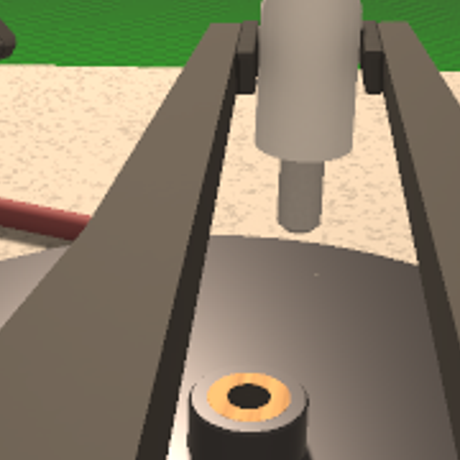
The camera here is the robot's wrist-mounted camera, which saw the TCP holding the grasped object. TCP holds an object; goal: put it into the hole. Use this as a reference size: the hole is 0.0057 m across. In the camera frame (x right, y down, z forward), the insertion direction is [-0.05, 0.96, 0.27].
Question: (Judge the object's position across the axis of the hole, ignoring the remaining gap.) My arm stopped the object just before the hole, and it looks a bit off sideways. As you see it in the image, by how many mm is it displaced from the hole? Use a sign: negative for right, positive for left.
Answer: -5.1 mm

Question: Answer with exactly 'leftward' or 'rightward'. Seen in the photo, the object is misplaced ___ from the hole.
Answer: rightward

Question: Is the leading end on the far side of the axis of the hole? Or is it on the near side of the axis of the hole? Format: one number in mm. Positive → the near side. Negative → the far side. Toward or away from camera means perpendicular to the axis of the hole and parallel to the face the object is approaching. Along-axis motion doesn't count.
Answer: -0.9
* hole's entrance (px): [248, 396]
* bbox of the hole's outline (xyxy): [226, 383, 271, 409]
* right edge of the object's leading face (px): [313, 227]
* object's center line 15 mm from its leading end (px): [305, 112]
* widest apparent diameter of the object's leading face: 31 px
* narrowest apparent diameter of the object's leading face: 13 px
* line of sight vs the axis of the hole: 56 degrees
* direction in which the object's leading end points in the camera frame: [-0.06, 0.96, 0.27]
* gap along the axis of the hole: 23.7 mm
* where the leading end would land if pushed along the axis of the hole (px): [288, 394]
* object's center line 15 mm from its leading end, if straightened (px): [304, 112]
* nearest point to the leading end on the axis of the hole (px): [256, 228]
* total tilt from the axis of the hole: 0 degrees
